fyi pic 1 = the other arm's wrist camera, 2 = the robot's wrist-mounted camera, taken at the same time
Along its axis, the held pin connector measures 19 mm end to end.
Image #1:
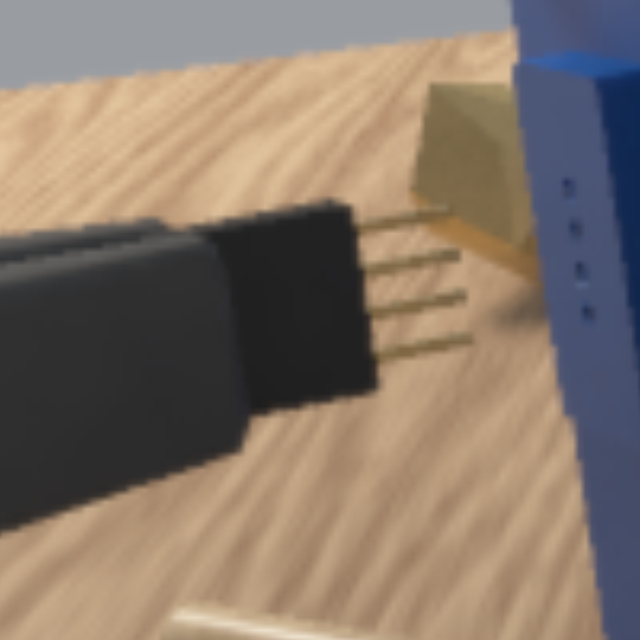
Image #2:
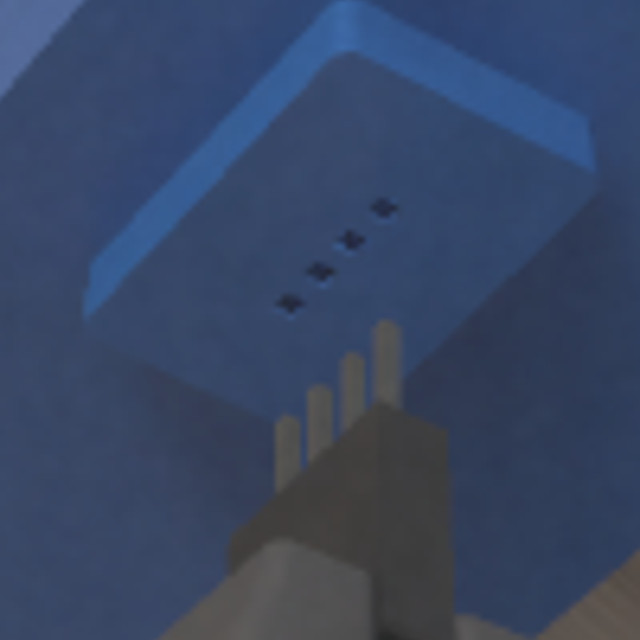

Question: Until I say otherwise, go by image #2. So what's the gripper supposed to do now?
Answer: It's lined up and straight, so push it straight in.
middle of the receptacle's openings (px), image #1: (578, 252)
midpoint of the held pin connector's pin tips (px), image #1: (461, 274)
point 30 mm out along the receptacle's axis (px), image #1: (98, 343)
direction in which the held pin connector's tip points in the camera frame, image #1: [0.96, -0.14, 0.24]
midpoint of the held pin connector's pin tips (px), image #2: (336, 375)
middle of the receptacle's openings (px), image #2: (336, 259)
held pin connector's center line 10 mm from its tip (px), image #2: (336, 543)
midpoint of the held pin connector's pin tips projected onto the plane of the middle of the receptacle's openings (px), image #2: (336, 259)
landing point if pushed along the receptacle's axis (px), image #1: (578, 252)
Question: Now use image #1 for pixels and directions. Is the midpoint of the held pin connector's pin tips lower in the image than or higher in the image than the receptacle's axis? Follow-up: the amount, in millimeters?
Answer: 0 mm
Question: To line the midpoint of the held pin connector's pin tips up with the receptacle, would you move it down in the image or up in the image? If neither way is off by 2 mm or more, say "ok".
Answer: ok
